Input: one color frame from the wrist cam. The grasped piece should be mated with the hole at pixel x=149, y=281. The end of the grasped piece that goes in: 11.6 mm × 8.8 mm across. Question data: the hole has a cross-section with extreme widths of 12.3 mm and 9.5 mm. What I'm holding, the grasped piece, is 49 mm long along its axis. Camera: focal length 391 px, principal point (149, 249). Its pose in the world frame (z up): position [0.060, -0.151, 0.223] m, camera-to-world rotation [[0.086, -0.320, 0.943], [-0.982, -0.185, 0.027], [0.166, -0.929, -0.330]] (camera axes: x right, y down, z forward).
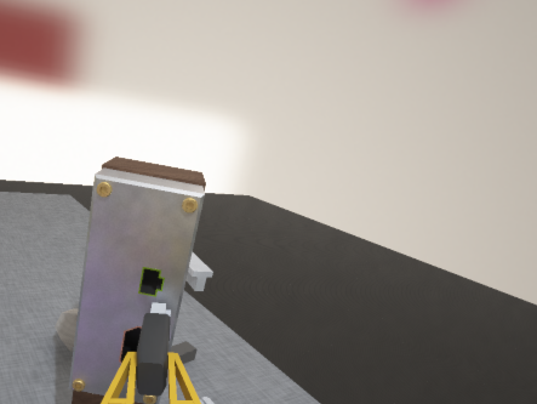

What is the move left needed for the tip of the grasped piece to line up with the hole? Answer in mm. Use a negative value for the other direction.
6.8

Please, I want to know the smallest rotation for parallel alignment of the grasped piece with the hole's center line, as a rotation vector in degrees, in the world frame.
[0, 0, 0]

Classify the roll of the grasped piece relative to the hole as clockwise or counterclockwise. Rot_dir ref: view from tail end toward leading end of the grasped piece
Counterclockwise

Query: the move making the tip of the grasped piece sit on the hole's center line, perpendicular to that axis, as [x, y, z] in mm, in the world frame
[0.0, 7.1, 14.5]

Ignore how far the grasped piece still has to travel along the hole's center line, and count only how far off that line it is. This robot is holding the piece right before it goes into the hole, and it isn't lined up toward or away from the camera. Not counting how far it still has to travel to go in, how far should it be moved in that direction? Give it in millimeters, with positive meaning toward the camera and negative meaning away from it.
+14.6 mm

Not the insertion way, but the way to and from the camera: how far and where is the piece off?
14.6 mm too far from the camera
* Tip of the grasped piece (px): (158, 313)
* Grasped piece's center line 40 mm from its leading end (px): (152, 364)
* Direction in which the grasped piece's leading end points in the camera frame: [0.09, -0.32, 0.94]
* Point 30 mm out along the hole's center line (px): (143, 312)
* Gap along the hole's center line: 1.7 mm
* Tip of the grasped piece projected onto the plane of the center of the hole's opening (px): (159, 312)
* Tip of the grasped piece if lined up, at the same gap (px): (149, 283)
